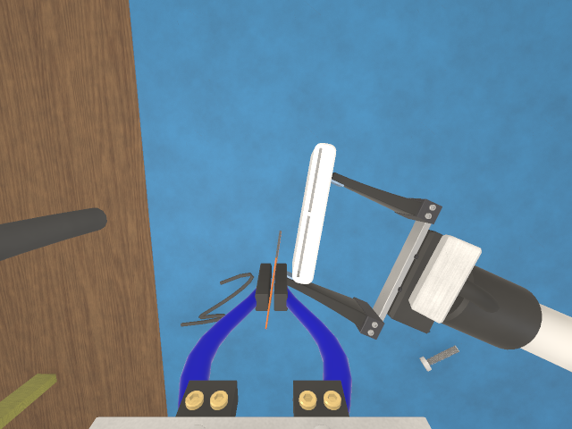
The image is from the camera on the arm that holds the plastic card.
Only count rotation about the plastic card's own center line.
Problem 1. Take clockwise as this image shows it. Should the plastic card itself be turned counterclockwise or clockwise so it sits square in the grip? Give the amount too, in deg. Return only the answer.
8° counterclockwise

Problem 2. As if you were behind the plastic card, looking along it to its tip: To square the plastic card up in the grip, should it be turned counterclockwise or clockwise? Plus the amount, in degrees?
8° counterclockwise

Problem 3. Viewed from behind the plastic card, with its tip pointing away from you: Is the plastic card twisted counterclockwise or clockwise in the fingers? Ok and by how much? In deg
8° clockwise

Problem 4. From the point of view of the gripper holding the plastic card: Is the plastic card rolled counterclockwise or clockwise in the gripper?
Clockwise
